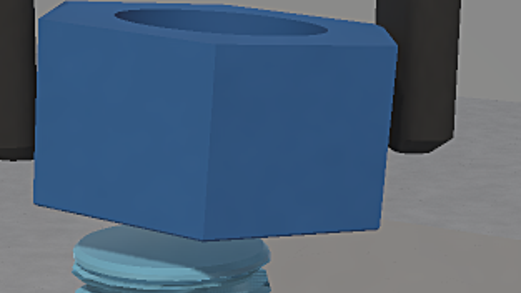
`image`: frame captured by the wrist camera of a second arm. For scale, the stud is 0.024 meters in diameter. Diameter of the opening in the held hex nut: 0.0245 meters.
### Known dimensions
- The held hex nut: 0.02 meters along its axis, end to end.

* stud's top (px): (171, 243)
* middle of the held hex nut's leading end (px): (209, 196)
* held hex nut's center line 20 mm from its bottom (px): (221, 25)
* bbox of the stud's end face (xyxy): [78, 221, 263, 268]
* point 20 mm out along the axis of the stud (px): (171, 72)
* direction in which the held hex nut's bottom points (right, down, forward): [-0.08, 0.96, 0.28]
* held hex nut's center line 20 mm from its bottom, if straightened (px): (210, 25)
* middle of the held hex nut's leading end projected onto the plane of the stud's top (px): (209, 238)
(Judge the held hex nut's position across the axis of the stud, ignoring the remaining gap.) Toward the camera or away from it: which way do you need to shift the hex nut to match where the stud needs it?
Toward
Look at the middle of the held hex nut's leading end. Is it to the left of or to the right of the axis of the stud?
right
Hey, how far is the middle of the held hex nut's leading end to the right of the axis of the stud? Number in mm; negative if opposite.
4
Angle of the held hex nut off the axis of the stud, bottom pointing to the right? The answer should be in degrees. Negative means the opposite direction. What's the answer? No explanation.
-3.4
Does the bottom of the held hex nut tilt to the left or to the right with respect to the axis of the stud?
left
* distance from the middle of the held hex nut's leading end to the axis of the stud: 5 mm
